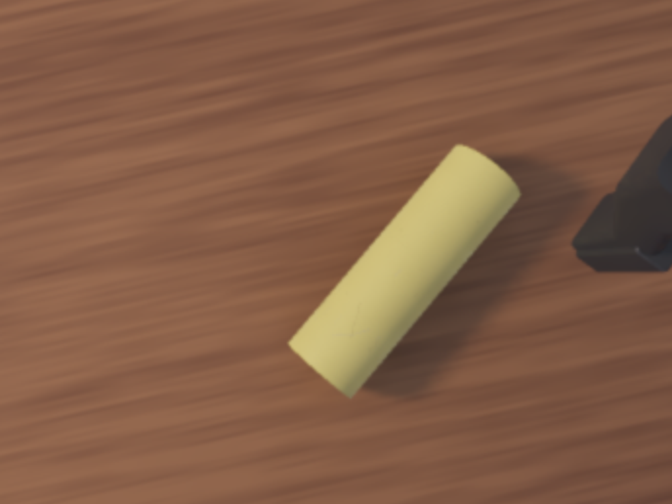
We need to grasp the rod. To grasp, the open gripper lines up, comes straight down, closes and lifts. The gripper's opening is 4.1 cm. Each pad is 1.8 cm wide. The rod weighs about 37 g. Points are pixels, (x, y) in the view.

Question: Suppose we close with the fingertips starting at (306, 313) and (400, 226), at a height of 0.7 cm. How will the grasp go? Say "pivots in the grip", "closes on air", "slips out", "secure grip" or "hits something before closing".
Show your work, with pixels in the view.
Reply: Way in: a finger hits the rod at (432, 243).
Answer: hits something before closing
